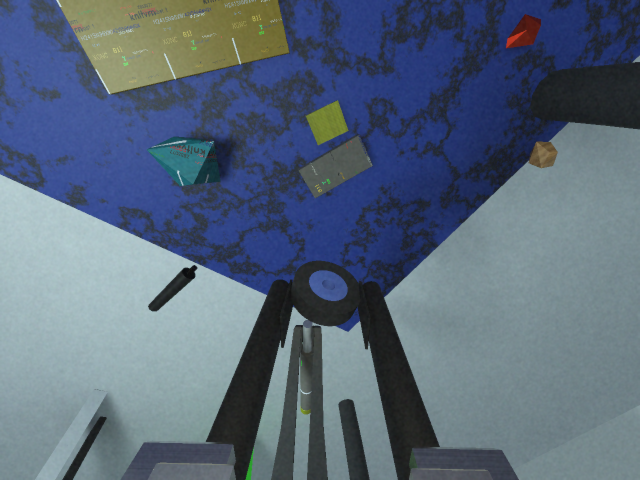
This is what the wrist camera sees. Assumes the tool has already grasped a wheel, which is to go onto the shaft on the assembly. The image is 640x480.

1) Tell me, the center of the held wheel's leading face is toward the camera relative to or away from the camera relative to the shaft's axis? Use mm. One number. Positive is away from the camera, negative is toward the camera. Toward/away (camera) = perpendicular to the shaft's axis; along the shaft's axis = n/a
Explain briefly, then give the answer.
Leading end at (322, 297), shaft at (307, 323)
Gap along the axis ≈ 29.2 mm
Pushed straight on, it lands at (320, 328)
Its miss has a component of 4.5 px toward the camera
Scale that way ≈ 1.32 px/mm
Offset = 4.5 / 1.32 = 3.4 mm
Answer: -3.4

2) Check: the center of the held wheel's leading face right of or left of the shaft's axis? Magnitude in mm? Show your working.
Leading end at (322, 297), shaft at (307, 323)
Gap along the axis ≈ 29.2 mm
Pushed straight on, it lands at (320, 328)
Its miss has a component of 13.2 px right
Scale that way ≈ 1.54 px/mm
Offset = 13.2 / 1.54 = 8.6 mm
Answer: Right, 8.6 mm

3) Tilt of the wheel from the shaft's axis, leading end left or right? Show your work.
Leading end at (322, 297)
10 mm back along its center line: (328, 286)
If it were straight, that would be at (323, 285)
The difference has a component of 4.3 px right
At about 1.81 px/mm, that's 4.3 / 1.81 = 2.4 mm
Its back end leans asin(2.4 / 10) = 14° that way, so its leading end points left
Answer: Left

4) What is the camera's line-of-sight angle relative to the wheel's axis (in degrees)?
44°

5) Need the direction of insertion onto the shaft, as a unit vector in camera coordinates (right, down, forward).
[-0.05, 0.81, 0.58]

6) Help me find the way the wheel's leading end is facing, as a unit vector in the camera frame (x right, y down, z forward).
[-0.29, 0.77, 0.57]

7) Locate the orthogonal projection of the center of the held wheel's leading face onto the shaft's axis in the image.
(308, 292)
